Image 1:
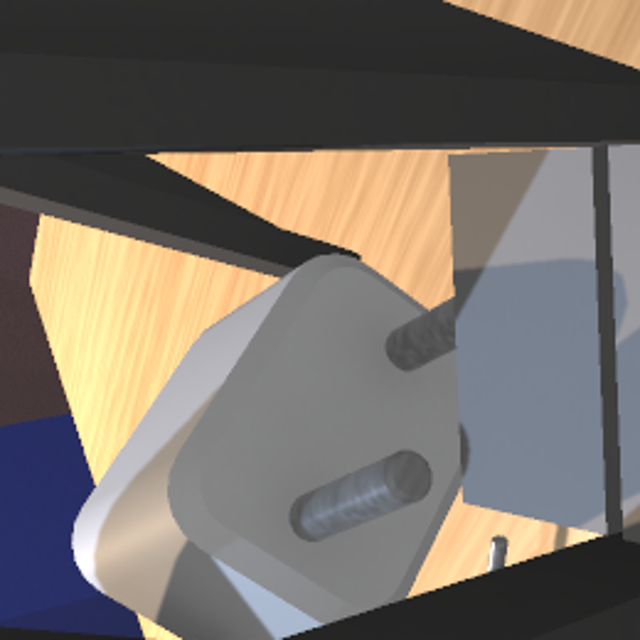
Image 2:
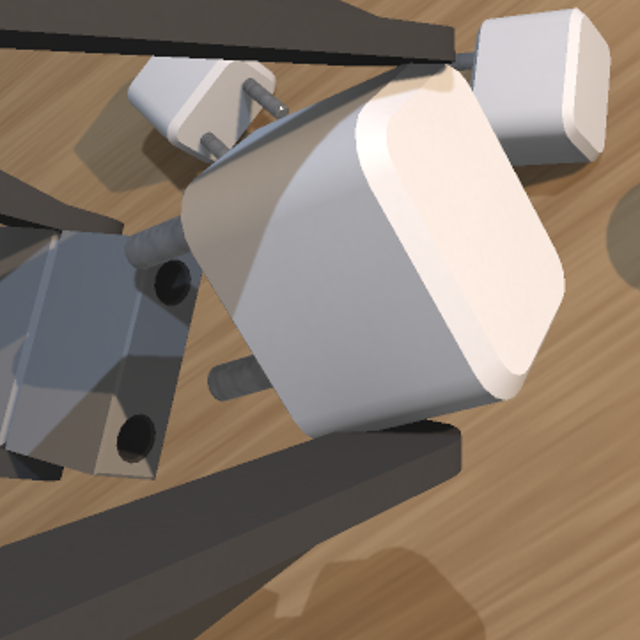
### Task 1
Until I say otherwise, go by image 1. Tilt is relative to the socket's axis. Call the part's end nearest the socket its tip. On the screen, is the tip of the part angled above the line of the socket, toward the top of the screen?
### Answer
Yes
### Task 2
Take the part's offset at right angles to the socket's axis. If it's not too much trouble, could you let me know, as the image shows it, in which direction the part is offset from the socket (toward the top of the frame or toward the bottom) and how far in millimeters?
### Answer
Toward the bottom of the frame, 5.2 mm
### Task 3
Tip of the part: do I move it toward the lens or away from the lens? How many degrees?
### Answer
Away from the lens, 4°
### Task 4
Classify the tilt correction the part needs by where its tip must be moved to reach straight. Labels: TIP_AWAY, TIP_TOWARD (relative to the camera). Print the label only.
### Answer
TIP_AWAY
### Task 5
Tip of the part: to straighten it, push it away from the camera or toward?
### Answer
Away
